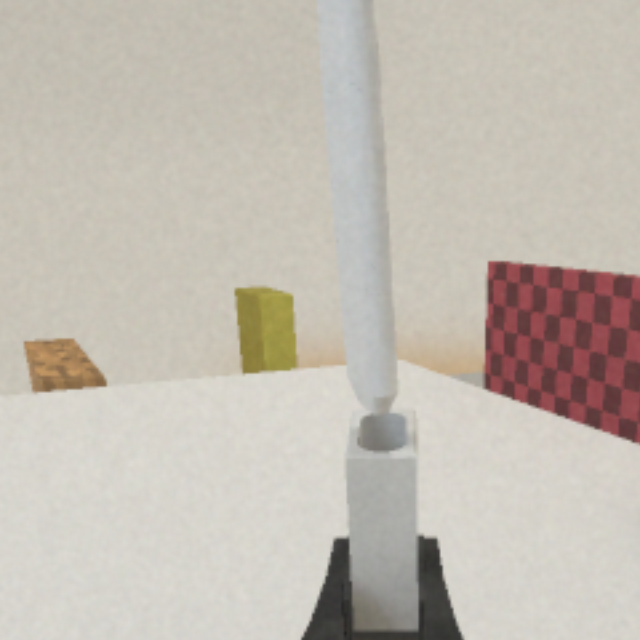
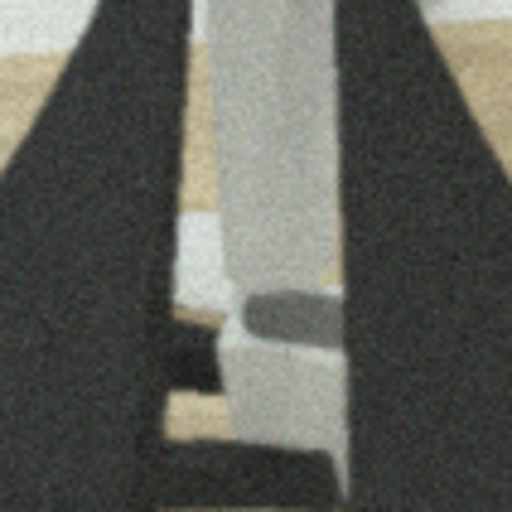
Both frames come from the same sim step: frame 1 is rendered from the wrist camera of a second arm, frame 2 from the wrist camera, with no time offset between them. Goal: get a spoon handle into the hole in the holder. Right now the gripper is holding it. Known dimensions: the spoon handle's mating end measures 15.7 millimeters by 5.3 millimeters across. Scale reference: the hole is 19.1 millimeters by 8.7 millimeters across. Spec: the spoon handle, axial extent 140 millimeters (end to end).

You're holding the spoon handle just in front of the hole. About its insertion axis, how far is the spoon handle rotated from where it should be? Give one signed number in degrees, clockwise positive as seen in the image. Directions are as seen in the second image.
-22°
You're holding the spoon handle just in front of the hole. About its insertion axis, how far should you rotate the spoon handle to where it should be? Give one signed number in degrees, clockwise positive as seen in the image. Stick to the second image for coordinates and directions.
+22°
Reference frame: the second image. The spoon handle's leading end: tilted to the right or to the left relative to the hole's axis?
Left
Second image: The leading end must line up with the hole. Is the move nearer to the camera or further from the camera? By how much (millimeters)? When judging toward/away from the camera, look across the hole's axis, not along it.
Nearer, 2.4 mm
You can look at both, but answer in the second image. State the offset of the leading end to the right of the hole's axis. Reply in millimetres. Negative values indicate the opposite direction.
-3.0
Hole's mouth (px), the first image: (382, 431)
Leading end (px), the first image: (373, 406)
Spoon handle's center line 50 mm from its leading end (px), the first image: (349, 67)
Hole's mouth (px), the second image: (307, 318)
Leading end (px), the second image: (281, 281)
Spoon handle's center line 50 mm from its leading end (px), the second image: (270, 17)
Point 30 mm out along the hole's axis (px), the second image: (293, 180)
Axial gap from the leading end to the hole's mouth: 5.9 mm
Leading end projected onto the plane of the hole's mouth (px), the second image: (284, 306)
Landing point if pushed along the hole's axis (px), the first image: (374, 438)
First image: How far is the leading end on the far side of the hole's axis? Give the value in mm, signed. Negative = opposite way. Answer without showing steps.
-3.6
